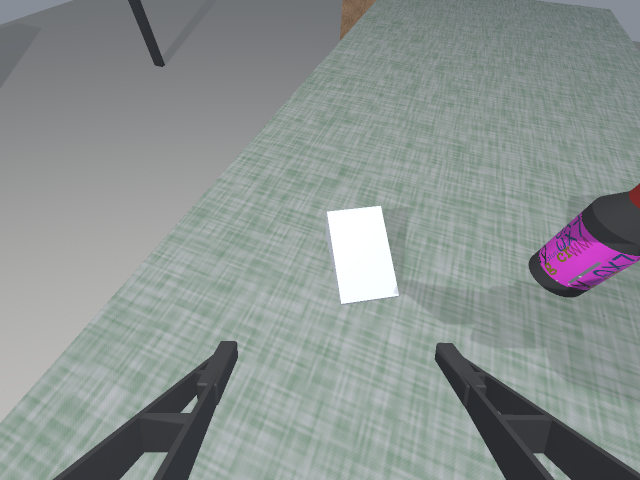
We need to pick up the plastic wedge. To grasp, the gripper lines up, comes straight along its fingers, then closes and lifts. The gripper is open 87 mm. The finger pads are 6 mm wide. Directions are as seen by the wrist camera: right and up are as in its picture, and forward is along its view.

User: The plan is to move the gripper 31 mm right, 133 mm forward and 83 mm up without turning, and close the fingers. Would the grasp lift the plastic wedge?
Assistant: No
